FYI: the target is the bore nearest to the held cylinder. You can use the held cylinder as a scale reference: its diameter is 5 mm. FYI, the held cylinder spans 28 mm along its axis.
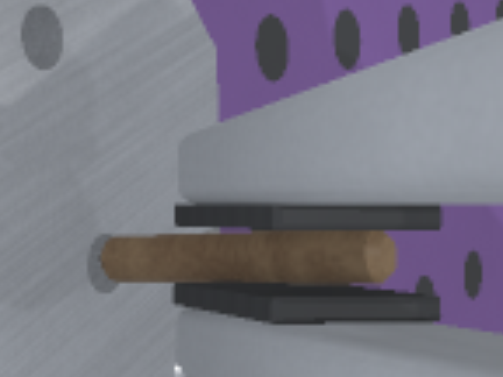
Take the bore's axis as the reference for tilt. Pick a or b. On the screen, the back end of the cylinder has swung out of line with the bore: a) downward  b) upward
b
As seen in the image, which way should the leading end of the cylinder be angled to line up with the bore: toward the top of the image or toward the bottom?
top
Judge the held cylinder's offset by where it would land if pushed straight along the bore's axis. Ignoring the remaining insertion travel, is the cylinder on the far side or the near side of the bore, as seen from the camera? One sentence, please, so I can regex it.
It is on the near side.
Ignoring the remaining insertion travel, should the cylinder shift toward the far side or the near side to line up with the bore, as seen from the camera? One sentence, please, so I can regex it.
It should shift toward the far side.
